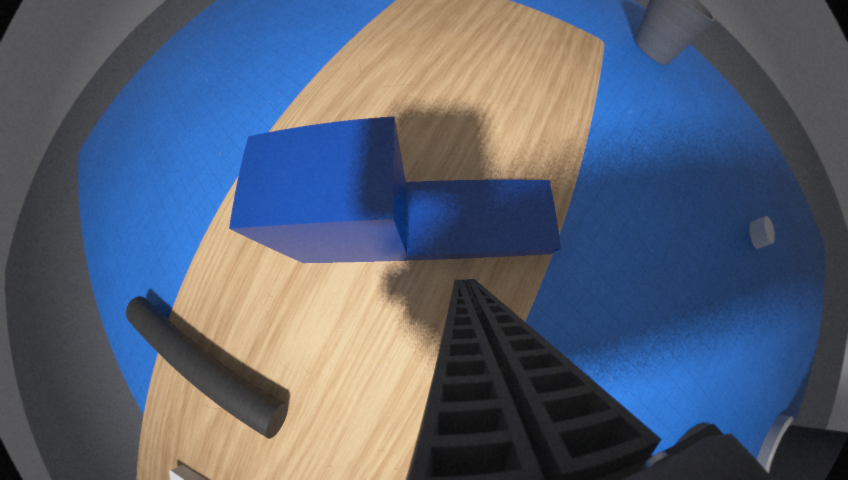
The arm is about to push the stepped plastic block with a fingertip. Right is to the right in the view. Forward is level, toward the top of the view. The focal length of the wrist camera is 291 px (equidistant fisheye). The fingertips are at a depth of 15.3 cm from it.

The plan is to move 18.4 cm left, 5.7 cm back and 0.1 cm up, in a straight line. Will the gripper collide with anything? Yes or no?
Yes
